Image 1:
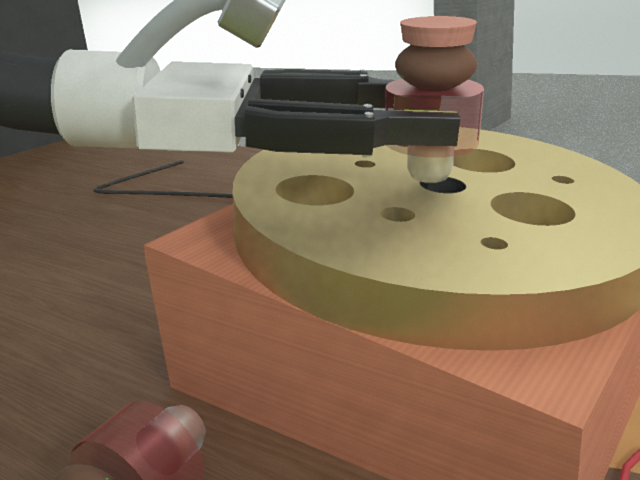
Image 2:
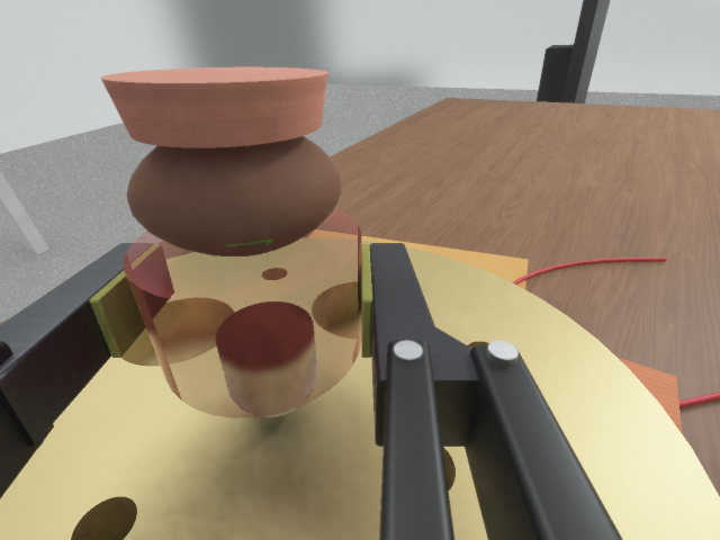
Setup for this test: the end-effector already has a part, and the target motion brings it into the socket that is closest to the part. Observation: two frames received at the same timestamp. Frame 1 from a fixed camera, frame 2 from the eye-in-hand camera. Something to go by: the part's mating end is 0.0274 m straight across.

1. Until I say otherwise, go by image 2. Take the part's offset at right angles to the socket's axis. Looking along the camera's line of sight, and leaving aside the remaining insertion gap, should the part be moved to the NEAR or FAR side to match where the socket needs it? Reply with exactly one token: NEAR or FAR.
FAR
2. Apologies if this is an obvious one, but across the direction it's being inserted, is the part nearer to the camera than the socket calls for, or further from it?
nearer
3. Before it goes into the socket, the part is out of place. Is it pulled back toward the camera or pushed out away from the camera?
Pulled back
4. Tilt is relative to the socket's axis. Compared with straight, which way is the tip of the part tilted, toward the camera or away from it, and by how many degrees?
Away from the camera, 3°
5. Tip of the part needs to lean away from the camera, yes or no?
No
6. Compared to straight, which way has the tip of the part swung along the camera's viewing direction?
Away from the camera
